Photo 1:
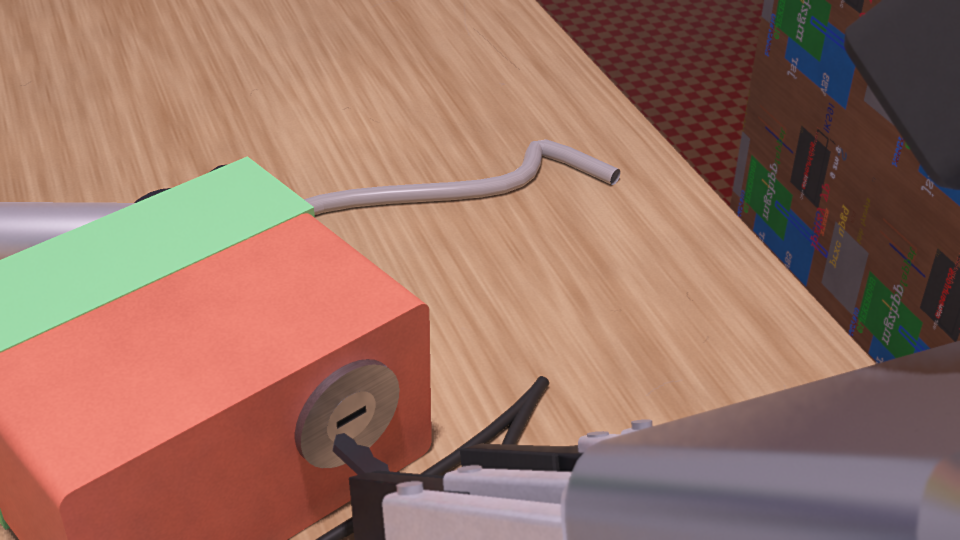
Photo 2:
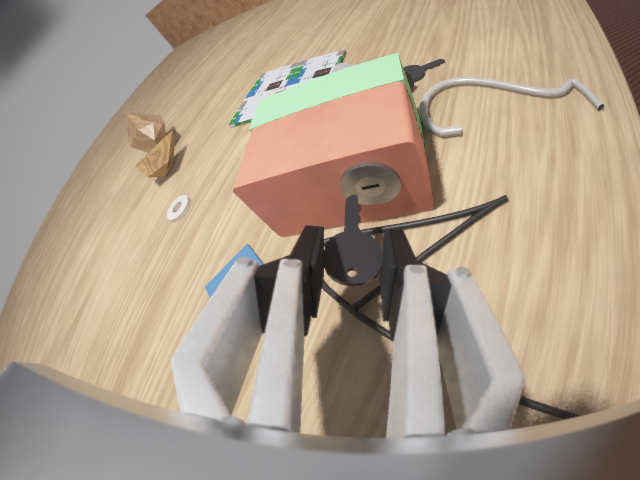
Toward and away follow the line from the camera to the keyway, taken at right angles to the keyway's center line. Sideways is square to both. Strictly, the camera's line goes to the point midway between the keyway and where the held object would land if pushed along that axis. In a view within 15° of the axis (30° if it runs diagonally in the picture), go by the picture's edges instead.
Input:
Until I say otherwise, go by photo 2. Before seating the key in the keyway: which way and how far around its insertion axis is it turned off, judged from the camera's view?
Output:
clockwise 22°
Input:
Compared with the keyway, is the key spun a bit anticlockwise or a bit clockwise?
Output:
clockwise
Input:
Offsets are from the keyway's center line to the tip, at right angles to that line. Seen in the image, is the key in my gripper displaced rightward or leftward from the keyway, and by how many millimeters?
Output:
Leftward, 7.5 mm
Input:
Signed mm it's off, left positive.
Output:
7.5 mm
